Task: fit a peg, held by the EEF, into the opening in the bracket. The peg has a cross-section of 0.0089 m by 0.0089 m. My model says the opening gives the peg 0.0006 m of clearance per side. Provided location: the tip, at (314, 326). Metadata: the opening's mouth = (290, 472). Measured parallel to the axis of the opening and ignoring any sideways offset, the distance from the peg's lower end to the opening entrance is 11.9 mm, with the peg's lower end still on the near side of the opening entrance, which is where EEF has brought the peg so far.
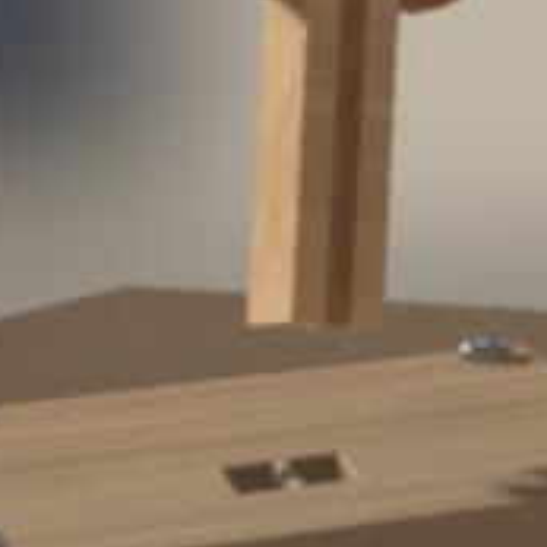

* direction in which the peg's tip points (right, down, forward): [-0.04, 0.99, -0.10]
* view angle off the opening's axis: 76°
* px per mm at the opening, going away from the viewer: 2.7
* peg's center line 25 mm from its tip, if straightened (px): (292, 44)
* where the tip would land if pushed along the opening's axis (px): (325, 457)

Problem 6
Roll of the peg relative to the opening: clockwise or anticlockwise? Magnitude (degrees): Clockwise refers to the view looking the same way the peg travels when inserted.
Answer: anticlockwise, 16°

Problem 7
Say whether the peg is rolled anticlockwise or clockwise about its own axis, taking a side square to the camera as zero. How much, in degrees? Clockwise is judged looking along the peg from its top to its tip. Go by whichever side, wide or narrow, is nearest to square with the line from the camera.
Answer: anticlockwise, 26°

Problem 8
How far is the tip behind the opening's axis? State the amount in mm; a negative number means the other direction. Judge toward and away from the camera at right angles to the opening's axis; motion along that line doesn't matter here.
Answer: 4.6

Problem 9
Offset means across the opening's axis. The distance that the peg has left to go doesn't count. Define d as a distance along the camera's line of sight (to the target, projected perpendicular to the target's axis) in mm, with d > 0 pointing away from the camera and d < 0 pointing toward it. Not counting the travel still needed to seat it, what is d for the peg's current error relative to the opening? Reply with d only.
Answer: 4.6

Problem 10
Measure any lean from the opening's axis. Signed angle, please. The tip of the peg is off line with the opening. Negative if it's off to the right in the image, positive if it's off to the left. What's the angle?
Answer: 8°

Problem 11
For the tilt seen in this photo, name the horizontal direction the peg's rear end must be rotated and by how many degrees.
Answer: Left, 8°

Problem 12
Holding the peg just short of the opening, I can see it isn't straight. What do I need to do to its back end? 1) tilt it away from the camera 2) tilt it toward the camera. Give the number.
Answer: 2

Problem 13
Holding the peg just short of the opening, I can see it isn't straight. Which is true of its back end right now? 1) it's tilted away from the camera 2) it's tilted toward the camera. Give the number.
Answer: 1
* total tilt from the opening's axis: 14°
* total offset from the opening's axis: 5.6 mm
